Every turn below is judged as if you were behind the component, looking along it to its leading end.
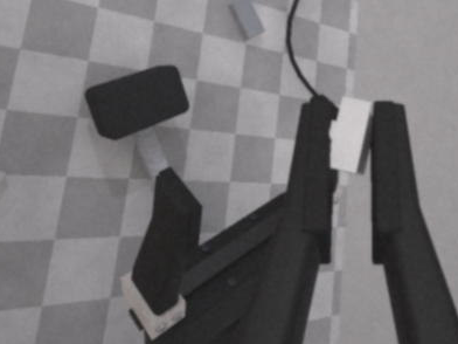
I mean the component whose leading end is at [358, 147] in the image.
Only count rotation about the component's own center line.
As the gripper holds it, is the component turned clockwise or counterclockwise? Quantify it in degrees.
Clockwise, 12°
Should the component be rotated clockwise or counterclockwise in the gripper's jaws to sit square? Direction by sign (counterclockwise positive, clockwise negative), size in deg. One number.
12
